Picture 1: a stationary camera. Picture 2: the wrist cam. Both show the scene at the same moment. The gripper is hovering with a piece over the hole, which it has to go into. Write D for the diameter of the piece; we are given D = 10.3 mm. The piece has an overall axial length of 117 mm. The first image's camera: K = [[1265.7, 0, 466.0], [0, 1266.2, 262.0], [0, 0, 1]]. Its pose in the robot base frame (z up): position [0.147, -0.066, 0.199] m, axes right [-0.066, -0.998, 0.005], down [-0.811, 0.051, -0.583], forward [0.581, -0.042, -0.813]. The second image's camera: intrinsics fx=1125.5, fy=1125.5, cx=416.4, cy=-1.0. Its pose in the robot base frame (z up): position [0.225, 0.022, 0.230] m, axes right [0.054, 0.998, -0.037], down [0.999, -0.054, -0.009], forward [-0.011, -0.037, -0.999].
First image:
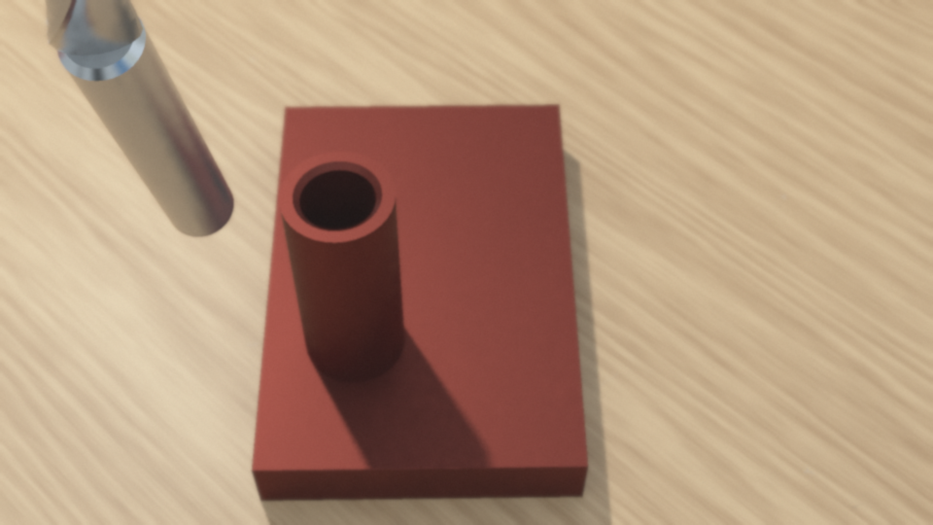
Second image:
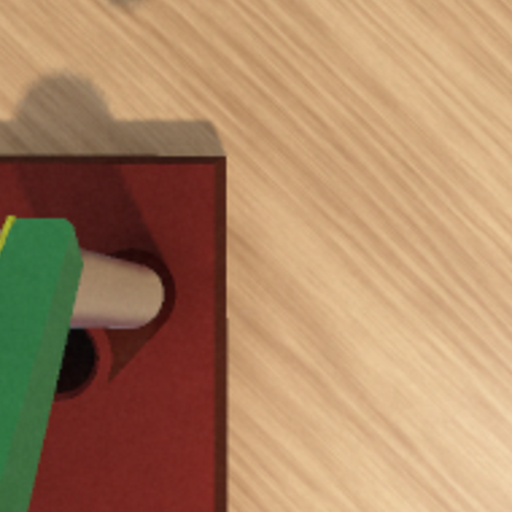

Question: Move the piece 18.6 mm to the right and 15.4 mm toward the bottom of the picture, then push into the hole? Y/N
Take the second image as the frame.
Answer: No. That move goes the wrong way. Swing the piece's rear end 2° to the left and 16° toward the bottom of the picture, pivoting on its leading end. Shift the piece 18.6 mm to the left and 15.4 mm toward the bottom of the picture. Then slide it straight in.
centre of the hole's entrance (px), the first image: (337,195)
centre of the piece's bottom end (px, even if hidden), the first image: (202,208)
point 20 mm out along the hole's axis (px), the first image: (327,116)
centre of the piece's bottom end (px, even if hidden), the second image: (133,296)
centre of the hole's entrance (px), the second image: (56,358)
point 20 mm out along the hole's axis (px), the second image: (12,396)
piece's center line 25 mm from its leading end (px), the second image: (91,290)
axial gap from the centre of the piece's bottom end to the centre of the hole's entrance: 16.4 mm
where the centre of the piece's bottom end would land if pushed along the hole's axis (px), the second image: (159,273)
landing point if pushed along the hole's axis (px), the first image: (218,270)
